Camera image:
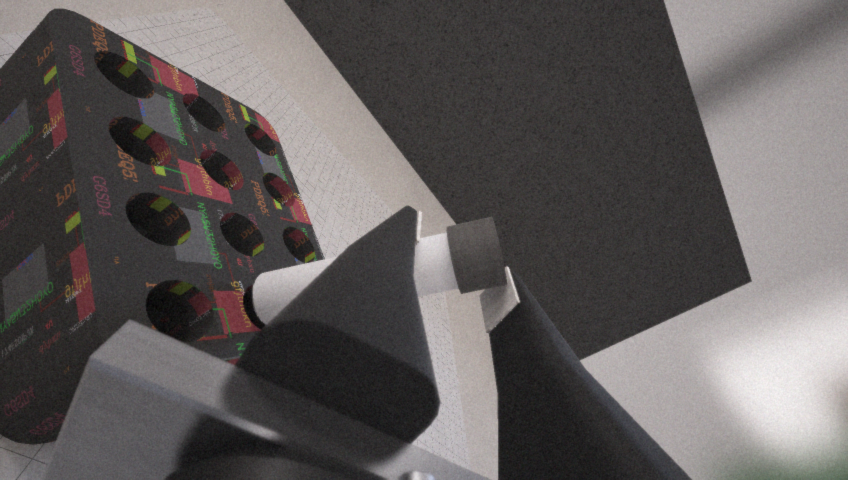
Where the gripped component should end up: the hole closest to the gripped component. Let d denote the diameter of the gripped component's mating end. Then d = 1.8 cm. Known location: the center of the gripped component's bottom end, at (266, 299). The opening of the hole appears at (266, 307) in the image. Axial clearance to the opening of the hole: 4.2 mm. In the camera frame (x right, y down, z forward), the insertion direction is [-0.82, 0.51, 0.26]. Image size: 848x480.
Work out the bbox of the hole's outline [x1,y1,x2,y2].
[242, 283, 287, 333]
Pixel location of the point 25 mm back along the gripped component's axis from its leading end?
(337, 284)
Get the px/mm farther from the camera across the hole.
2.1
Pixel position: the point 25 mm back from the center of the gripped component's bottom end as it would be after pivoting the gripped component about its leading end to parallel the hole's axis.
(322, 263)
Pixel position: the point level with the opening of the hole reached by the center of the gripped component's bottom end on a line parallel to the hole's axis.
(257, 305)
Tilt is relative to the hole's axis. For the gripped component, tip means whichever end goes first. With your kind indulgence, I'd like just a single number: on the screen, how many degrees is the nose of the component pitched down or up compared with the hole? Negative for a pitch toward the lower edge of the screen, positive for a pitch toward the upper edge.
+20°
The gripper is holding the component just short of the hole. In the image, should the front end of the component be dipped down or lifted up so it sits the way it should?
down
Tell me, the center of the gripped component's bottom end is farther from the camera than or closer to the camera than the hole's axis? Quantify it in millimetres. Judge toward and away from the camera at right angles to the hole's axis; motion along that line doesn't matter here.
2.7 mm closer
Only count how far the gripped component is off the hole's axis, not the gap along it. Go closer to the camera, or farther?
Farther.
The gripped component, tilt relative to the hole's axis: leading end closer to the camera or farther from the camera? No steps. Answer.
Closer
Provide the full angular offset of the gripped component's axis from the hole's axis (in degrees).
21
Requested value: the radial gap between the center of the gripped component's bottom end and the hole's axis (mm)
3.5
